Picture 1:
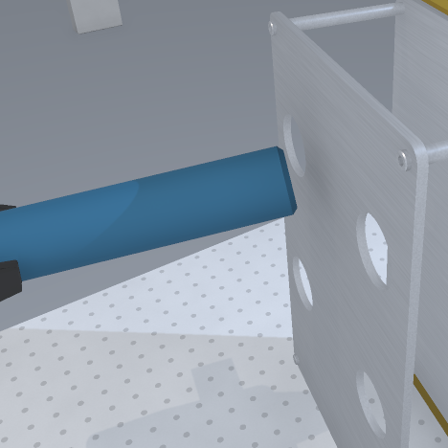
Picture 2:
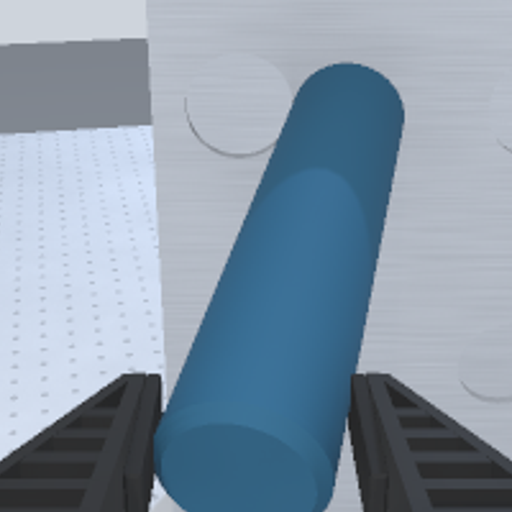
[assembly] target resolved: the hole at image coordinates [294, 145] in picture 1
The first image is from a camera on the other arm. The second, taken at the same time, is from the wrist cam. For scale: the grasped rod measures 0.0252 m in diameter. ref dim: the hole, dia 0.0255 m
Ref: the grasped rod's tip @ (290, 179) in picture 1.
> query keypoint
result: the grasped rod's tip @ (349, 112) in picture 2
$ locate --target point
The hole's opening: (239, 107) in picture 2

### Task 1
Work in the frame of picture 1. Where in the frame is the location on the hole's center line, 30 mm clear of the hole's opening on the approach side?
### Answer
(219, 161)

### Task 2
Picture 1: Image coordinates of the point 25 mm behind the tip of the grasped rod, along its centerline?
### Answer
(221, 195)

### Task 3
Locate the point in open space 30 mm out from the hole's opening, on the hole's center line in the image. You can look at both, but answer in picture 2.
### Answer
(237, 148)

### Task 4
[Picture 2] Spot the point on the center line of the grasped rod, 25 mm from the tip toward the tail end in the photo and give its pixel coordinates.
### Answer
(333, 164)

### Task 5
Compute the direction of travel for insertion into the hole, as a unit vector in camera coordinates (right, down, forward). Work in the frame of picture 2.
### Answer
[0.00, -0.48, 0.88]

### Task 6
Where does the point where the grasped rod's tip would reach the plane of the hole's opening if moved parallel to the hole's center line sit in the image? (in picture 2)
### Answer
(345, 99)

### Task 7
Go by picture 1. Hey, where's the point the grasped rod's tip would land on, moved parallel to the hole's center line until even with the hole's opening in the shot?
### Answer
(317, 172)

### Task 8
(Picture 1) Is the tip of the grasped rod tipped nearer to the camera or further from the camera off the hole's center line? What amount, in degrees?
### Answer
14° nearer

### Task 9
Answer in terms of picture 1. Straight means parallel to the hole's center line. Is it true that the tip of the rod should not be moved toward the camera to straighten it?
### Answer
Yes

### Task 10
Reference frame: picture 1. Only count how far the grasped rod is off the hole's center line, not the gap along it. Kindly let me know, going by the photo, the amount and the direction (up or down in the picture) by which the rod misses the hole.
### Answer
Down, 11.9 mm

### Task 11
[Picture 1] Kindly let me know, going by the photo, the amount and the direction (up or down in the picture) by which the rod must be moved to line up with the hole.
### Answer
Up, 11.9 mm

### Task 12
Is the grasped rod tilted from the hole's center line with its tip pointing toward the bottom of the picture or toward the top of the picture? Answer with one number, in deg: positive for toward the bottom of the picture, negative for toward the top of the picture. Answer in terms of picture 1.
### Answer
-1

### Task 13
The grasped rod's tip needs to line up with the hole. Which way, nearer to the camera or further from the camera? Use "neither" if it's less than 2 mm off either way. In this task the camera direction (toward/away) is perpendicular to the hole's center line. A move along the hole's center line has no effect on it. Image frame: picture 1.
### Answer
further

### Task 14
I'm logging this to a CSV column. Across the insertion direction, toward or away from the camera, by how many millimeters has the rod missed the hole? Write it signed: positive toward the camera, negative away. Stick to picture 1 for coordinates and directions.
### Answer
22.1
